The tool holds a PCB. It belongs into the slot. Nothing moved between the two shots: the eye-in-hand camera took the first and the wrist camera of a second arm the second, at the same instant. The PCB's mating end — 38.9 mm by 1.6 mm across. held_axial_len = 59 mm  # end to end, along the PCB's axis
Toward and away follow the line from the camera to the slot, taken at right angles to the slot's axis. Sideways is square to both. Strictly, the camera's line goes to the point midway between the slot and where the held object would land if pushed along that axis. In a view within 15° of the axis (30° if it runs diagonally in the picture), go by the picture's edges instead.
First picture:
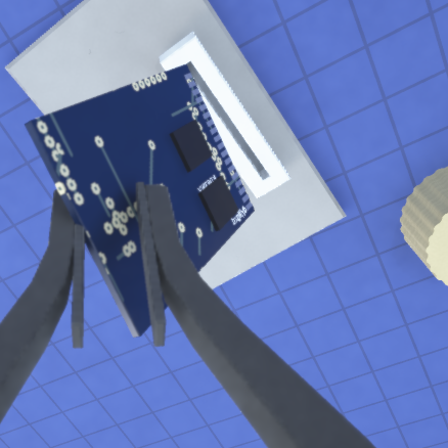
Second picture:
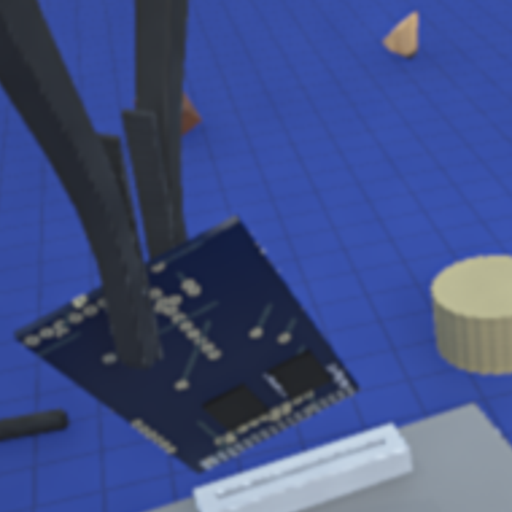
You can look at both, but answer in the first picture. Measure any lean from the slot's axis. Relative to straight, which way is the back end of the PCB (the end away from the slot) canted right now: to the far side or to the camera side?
Camera side
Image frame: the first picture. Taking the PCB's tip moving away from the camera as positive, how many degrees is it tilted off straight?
17°
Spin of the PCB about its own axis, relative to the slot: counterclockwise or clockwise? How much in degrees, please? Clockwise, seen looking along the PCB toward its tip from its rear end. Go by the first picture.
Clockwise, 5°
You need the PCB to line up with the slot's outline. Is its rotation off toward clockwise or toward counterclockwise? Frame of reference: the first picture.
It's off toward clockwise.
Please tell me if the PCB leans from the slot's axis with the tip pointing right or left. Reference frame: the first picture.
Right
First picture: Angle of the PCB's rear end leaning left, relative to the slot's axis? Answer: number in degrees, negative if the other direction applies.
24
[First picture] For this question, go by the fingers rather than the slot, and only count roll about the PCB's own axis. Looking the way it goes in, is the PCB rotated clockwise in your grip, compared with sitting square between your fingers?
No
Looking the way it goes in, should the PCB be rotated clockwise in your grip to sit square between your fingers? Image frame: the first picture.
Yes
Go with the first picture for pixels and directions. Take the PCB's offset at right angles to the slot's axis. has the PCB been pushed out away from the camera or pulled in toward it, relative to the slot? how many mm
pulled in toward the camera, 3.0 mm
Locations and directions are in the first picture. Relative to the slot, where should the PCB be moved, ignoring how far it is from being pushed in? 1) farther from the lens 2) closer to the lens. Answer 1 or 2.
1
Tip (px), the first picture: (218, 139)
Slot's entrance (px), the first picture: (228, 123)
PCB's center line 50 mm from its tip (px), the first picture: (111, 212)
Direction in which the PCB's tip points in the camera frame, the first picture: [0.55, -0.37, 0.75]
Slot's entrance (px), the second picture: (302, 467)
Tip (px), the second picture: (278, 429)
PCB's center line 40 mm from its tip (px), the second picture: (186, 337)
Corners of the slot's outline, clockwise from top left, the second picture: (215, 493), (382, 437), (385, 443), (217, 499)
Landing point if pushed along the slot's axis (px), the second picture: (291, 480)
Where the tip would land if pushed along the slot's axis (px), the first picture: (211, 119)
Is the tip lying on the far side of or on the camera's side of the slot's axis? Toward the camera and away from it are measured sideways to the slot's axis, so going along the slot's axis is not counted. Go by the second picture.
Camera's side
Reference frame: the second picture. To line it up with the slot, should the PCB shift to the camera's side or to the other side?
the other side
